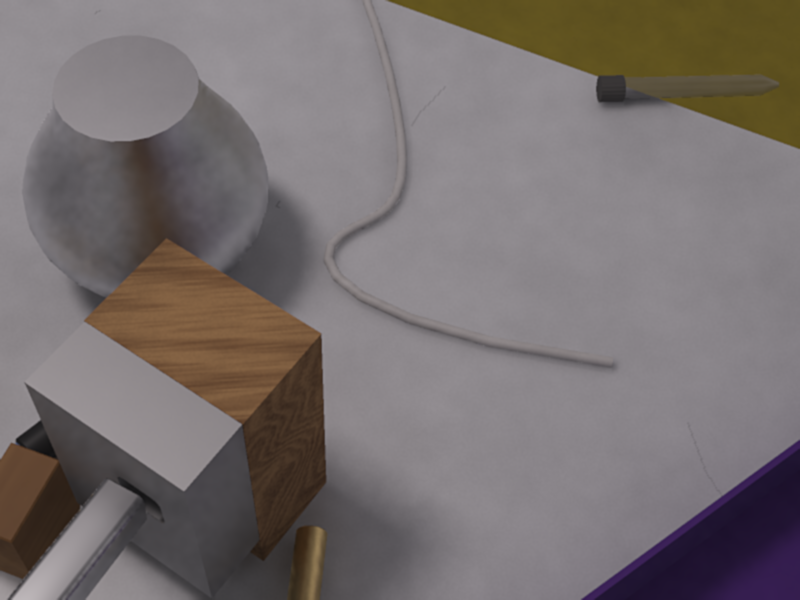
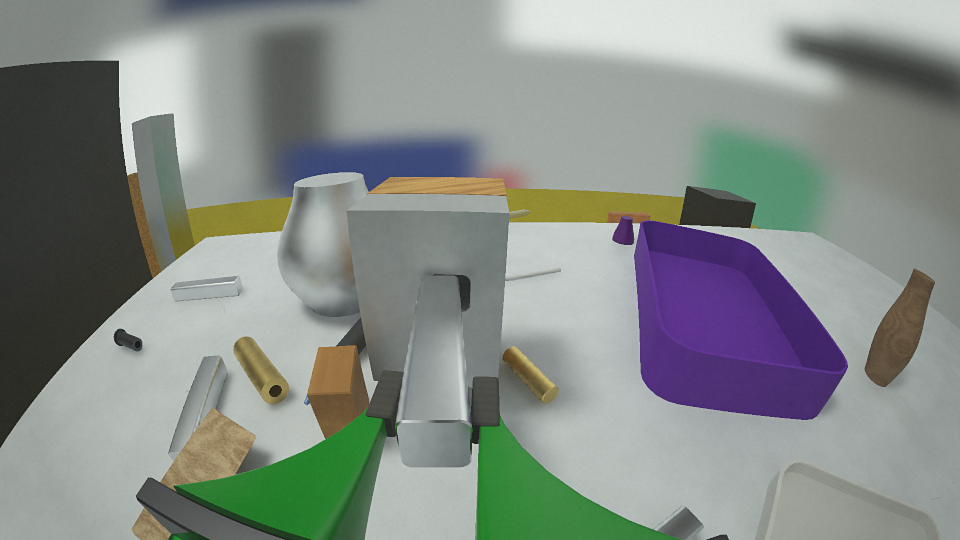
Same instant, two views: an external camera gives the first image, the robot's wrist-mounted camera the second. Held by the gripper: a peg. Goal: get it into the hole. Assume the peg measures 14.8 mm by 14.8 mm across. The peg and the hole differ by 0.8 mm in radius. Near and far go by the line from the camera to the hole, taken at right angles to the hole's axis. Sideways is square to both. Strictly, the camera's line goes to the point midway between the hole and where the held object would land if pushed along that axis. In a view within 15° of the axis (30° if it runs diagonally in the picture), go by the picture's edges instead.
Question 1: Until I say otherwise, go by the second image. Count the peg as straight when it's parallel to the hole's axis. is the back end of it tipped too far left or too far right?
right
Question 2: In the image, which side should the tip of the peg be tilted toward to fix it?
Right
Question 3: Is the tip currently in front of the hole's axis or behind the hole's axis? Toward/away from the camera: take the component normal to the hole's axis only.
in front
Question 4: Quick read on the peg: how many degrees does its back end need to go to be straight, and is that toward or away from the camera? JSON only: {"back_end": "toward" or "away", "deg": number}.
{"back_end": "away", "deg": 7}
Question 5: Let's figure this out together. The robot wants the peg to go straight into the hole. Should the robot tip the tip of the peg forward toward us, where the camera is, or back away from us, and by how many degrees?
Forward toward us, 7 degrees.
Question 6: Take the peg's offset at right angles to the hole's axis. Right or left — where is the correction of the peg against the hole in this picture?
Right
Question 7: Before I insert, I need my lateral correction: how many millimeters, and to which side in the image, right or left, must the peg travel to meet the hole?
3.6 mm, right
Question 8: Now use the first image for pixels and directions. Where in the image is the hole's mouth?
(141, 500)
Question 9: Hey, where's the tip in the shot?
(126, 498)
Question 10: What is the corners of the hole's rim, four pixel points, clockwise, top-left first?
(116, 474), (158, 503), (165, 525), (124, 497)
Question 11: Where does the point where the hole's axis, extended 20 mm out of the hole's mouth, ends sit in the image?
(96, 550)
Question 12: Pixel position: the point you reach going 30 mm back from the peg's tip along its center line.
(65, 576)
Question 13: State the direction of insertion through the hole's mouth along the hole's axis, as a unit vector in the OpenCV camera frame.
[0.56, -0.68, 0.47]
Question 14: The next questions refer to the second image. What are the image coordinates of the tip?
(439, 292)
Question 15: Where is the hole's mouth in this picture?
(449, 293)
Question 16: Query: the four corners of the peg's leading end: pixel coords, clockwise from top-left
(420, 275), (458, 275), (458, 309), (421, 310)
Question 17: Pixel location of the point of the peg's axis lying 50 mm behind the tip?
(436, 370)
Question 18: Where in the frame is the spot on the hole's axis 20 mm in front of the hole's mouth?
(443, 322)
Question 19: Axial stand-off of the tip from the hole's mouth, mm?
2.7 mm
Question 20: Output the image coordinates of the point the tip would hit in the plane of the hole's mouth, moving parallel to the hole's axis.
(440, 289)
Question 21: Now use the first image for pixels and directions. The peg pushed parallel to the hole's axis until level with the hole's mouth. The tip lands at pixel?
(132, 492)
